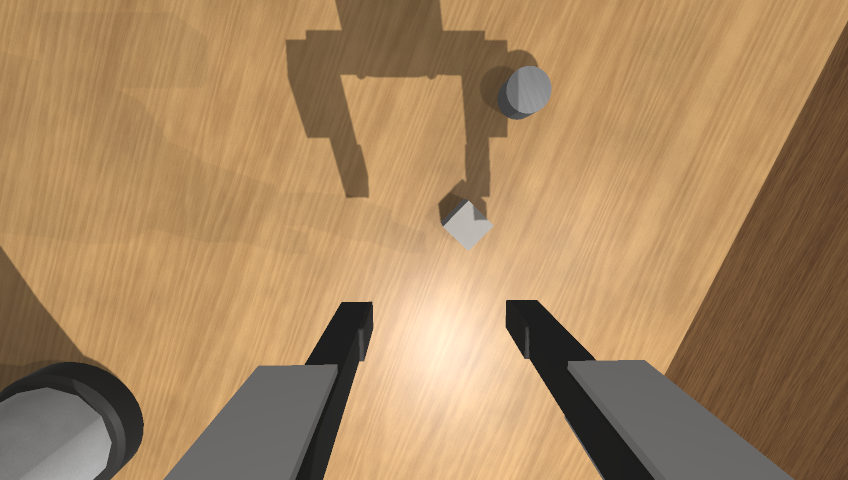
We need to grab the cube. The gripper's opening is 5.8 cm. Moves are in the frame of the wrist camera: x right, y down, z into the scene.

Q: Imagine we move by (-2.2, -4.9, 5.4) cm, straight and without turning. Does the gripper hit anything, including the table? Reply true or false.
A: false

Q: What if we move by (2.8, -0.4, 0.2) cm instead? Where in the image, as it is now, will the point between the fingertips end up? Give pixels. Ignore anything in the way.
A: (501, 303)

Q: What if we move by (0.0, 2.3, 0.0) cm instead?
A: (439, 366)
